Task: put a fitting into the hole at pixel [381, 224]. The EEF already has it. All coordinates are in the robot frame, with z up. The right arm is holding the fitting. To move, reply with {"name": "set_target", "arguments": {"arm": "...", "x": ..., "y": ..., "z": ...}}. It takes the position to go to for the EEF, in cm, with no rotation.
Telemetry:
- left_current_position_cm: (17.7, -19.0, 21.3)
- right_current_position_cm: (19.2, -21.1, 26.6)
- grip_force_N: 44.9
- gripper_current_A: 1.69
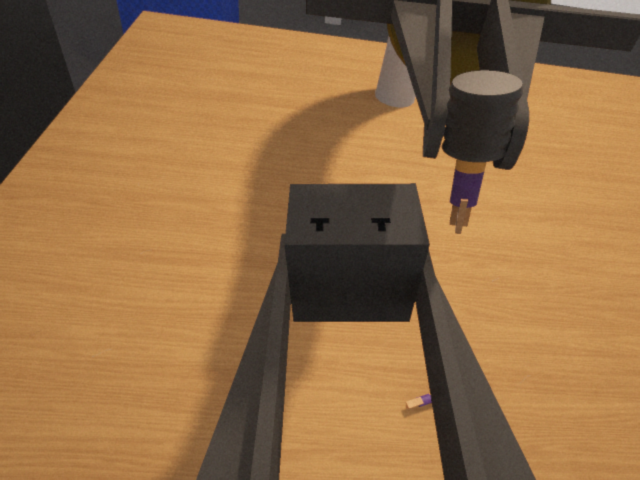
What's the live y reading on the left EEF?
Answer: -19.0
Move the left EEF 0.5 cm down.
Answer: {"name": "set_target", "arguments": {"arm": "left", "x": 17.7, "y": -19.0, "z": 20.8}}
